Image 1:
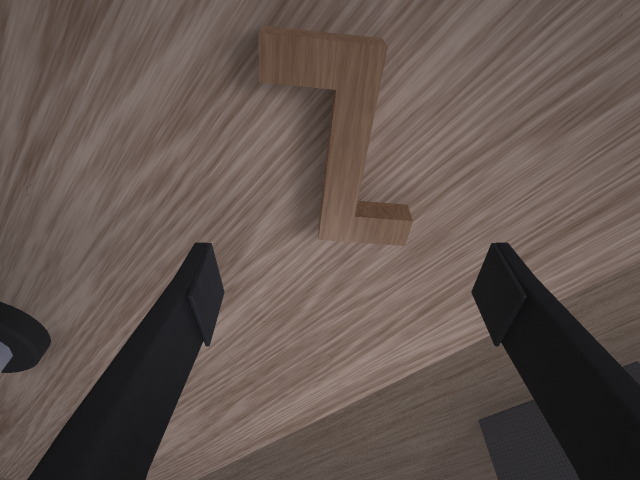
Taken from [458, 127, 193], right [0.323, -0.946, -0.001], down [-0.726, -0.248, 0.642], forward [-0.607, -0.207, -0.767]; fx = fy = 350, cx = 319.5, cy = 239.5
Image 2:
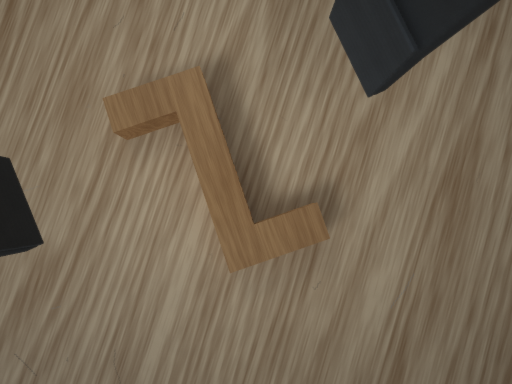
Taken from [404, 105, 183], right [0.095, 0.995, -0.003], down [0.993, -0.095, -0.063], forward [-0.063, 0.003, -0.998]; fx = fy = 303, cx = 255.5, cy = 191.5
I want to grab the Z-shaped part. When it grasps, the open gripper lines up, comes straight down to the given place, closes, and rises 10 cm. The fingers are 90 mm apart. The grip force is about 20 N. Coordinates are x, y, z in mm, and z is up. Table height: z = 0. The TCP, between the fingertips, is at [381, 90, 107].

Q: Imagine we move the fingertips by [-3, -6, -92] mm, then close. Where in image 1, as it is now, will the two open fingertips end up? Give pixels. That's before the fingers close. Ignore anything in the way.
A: [265, 157] and [428, 157]

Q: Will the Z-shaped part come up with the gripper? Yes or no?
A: Yes

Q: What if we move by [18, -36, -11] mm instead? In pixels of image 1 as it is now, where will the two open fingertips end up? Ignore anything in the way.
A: [334, 238] and [585, 238]

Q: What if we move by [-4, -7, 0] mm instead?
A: [237, 280] and [490, 280]
